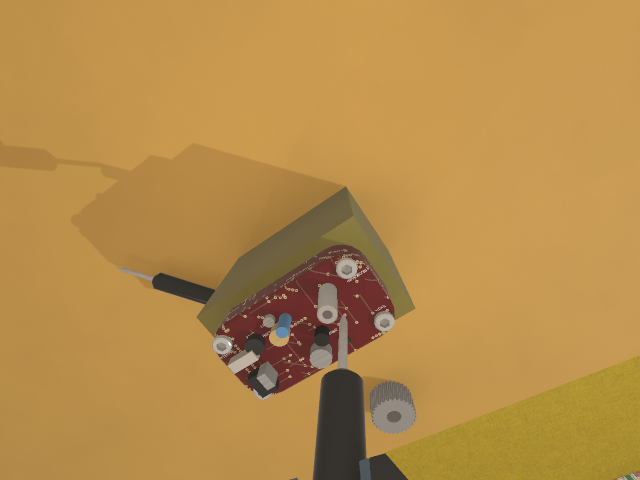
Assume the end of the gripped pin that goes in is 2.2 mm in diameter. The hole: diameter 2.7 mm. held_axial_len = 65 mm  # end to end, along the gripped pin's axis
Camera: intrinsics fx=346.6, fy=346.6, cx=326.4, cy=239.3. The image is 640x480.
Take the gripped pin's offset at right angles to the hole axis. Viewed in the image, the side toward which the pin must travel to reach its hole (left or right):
Left
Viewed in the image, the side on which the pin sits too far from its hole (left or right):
Right
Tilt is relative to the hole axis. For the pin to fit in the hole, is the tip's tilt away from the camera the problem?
No
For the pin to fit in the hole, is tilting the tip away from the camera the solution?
Yes
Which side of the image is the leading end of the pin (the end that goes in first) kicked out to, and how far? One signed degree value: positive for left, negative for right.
-3°
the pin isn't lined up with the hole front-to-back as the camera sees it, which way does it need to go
back, away from the camera
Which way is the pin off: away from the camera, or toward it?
toward
